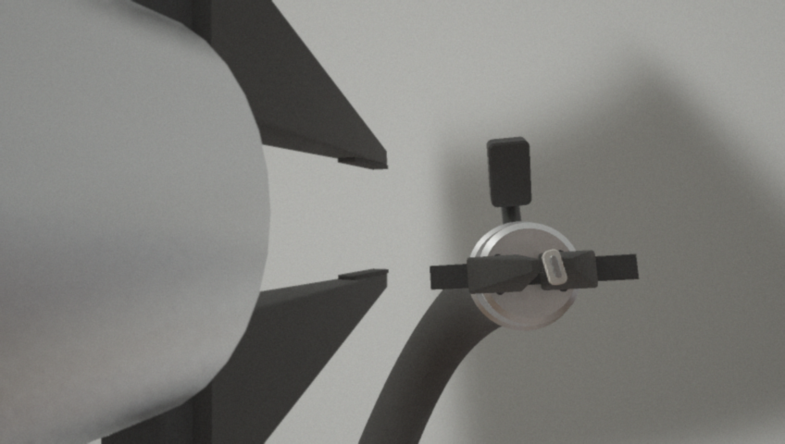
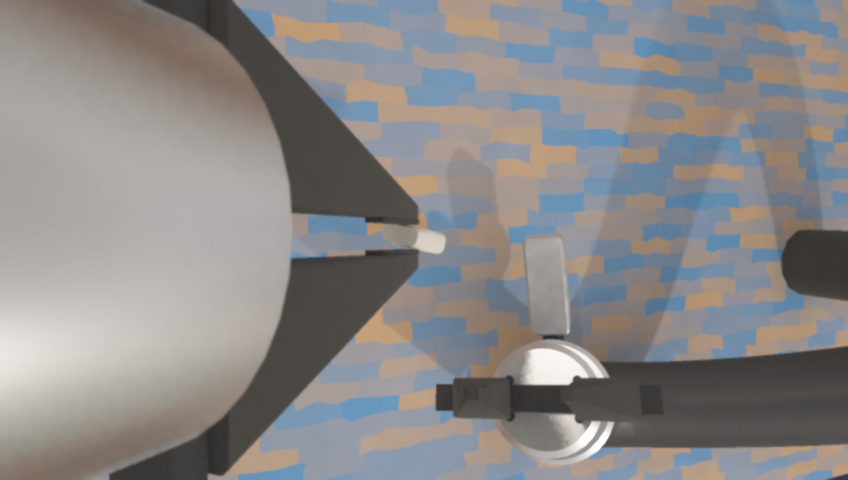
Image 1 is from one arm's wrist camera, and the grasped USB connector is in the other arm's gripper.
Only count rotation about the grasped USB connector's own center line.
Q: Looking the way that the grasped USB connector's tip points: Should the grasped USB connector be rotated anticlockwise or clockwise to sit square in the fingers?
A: Anticlockwise
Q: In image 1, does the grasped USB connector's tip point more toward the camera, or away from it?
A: Toward
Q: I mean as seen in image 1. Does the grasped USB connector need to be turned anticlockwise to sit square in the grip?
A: No
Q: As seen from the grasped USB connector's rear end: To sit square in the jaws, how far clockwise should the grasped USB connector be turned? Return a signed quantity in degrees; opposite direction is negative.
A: -11
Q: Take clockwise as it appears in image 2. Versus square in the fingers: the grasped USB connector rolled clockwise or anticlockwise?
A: Clockwise
